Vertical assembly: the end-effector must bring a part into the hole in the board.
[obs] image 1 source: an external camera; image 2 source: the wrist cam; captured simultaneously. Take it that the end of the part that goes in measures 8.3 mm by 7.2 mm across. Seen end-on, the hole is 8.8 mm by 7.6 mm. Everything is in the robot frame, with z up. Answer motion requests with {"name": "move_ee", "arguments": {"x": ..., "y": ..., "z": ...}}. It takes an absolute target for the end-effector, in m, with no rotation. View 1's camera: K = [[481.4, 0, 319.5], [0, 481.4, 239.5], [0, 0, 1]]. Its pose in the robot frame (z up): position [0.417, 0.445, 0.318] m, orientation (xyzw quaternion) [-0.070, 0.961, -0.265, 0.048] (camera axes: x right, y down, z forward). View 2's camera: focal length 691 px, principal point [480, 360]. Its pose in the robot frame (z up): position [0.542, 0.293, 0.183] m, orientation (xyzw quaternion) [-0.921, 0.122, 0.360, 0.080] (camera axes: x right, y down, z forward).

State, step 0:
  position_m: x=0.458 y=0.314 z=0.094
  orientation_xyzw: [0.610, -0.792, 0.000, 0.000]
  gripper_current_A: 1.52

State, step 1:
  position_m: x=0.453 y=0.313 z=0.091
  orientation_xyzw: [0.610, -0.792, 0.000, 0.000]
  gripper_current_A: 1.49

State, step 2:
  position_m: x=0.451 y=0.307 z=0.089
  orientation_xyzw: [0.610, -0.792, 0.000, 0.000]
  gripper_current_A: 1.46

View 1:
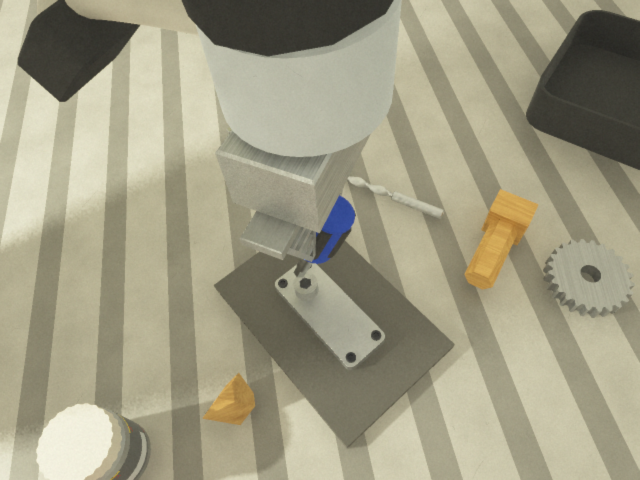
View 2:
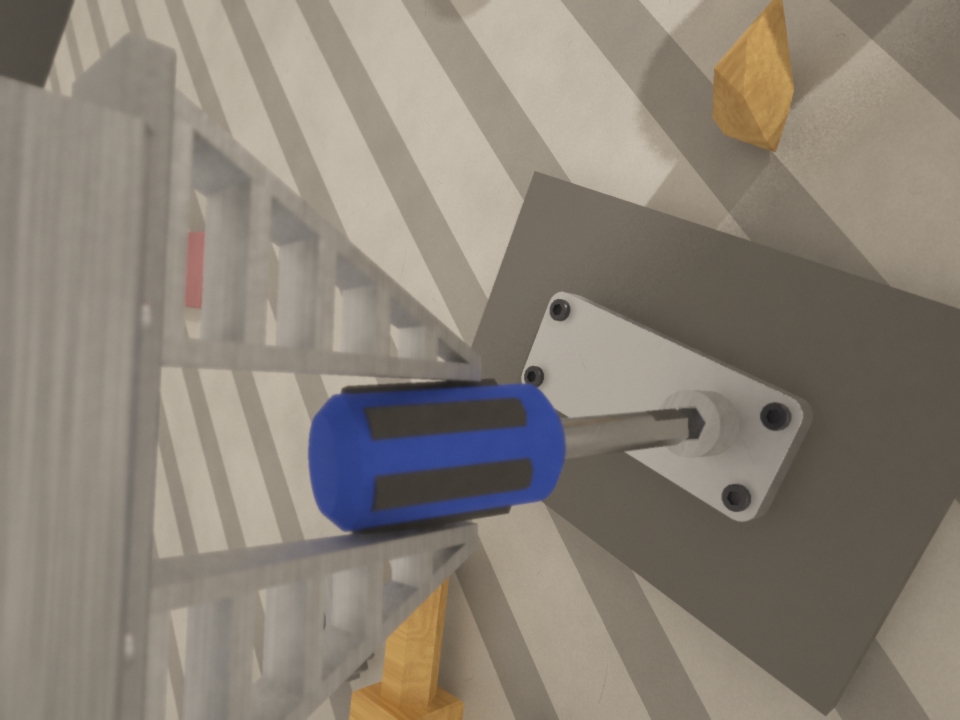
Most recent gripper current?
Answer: 1.46 A
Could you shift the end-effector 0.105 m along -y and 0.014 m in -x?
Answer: {"name": "move_ee", "arguments": {"x": 0.437, "y": 0.202, "z": 0.089}}
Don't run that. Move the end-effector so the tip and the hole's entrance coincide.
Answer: {"name": "move_ee", "arguments": {"x": 0.448, "y": 0.308, "z": 0.078}}
